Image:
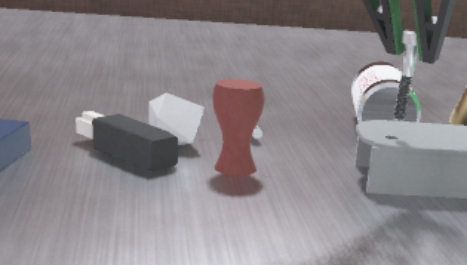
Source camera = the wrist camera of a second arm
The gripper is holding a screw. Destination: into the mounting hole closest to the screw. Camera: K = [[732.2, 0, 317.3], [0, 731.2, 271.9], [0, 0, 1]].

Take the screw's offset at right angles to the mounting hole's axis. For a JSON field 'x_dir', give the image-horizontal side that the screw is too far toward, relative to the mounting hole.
right
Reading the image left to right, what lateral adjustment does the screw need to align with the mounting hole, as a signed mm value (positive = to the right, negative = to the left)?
-2 mm
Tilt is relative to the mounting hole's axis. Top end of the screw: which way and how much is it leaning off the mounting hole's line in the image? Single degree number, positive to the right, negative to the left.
3°
